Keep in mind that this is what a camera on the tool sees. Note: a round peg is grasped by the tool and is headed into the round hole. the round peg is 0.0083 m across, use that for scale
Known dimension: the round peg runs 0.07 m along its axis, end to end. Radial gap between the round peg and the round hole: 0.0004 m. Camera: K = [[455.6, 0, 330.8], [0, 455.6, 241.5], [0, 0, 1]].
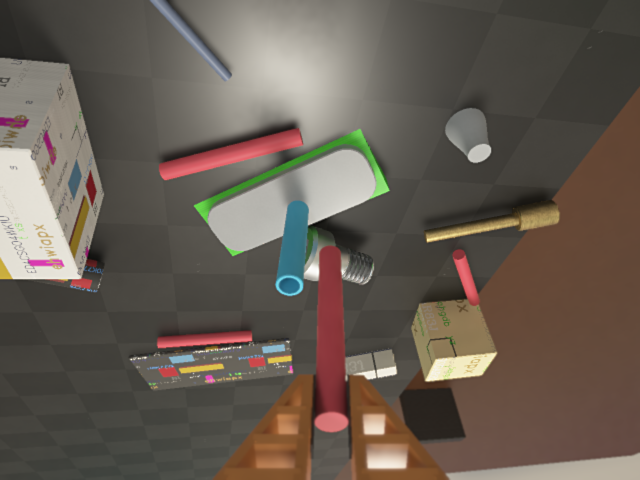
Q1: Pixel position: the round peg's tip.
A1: (330, 254)
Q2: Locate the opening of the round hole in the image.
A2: (289, 285)
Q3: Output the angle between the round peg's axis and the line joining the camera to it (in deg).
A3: 37°
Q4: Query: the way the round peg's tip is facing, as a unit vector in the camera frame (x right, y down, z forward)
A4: [-0.01, -0.58, 0.81]
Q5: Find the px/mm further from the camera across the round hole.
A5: 1.8
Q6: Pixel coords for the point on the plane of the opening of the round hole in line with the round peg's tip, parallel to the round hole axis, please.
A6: (330, 239)
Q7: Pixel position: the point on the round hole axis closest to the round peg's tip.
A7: (287, 301)
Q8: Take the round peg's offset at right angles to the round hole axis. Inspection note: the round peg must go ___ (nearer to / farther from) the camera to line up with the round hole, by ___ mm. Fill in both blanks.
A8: Farther from, 25.1 mm
